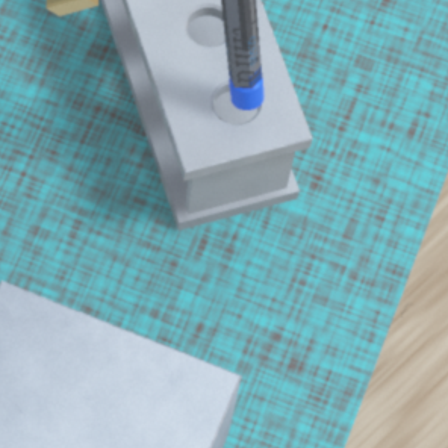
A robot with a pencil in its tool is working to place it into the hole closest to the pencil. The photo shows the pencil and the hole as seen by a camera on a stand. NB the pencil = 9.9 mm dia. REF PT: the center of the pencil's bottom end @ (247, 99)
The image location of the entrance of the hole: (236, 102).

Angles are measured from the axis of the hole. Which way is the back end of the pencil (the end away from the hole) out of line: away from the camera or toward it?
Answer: Away from the camera

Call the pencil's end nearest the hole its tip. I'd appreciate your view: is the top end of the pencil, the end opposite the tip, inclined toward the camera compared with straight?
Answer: No

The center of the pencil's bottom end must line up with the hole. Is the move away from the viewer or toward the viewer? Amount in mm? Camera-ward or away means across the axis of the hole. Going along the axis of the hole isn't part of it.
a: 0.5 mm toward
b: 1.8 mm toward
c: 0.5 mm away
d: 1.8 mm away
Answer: d

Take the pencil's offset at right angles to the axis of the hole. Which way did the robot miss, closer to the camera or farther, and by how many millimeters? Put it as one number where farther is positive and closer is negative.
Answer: -1.8 mm

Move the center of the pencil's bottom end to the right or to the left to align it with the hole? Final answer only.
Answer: Left

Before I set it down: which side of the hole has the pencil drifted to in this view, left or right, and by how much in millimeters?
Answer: Right, 3.2 millimeters

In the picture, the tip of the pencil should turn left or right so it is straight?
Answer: left

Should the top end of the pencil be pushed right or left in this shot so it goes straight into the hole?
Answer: Right.

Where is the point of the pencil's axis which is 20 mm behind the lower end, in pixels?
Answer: (243, 54)

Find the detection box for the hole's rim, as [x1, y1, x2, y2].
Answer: [213, 81, 259, 122]

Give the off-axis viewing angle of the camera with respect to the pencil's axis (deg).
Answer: 40

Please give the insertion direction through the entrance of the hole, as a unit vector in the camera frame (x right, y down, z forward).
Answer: [-0.01, 0.34, 0.94]

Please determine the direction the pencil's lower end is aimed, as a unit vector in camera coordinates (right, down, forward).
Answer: [0.13, 0.52, 0.84]

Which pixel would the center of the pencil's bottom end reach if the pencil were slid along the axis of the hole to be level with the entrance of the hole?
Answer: (246, 108)

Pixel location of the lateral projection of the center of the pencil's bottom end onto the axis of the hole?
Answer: (237, 92)

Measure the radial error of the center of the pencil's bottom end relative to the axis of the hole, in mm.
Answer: 3.7
